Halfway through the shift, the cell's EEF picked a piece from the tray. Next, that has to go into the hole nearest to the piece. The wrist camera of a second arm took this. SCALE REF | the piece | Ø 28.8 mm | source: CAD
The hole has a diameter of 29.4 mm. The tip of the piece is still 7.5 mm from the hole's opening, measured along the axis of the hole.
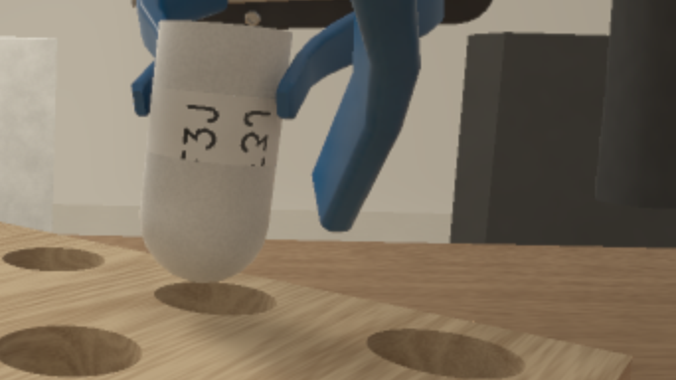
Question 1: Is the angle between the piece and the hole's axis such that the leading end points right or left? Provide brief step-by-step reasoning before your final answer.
Leading end at [196, 279]
50 mm back along its center line: [221, 58]
If it were straight, that would be at [207, 57]
The difference has a component of 14.4 px right
At about 4.62 px/mm, that's 14.4 / 4.62 = 3.1 mm
Its upper end leans asin(3.1 / 50) = 4° that way, so its leading end points left
Answer: left
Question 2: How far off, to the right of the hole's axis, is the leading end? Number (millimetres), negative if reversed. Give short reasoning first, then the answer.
Leading end at [196, 279], hole at [214, 297]
Gap along the axis ≈ 7.5 mm
Pushed straight in, it lands at [194, 311]
Its miss has a component of 19.1 px left
Scale that way ≈ 4.3 px/mm
Offset = 19.1 / 4.3 = 4.4 mm
Answer: -4.4
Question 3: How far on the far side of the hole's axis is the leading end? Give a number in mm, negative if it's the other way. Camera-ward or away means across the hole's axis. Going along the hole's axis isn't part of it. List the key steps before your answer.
Leading end at [196, 279], hole at [214, 297]
Gap along the axis ≈ 7.5 mm
Pushed straight in, it lands at [194, 311]
Its miss has a component of 15.7 px to the near side
Scale that way ≈ 1.18 px/mm
Offset = 15.7 / 1.18 = 13.3 mm
Answer: -13.3
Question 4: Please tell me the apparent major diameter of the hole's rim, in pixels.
122 px
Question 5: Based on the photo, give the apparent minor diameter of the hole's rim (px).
32 px
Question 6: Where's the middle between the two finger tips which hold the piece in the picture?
[207, 104]
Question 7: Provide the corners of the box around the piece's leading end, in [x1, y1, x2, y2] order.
[183, 276, 209, 282]
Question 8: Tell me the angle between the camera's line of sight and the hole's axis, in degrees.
75 deg
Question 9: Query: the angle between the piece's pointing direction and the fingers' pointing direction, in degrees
66 deg
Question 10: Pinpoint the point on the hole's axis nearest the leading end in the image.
[216, 267]
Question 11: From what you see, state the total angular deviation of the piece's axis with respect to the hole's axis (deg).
4 deg
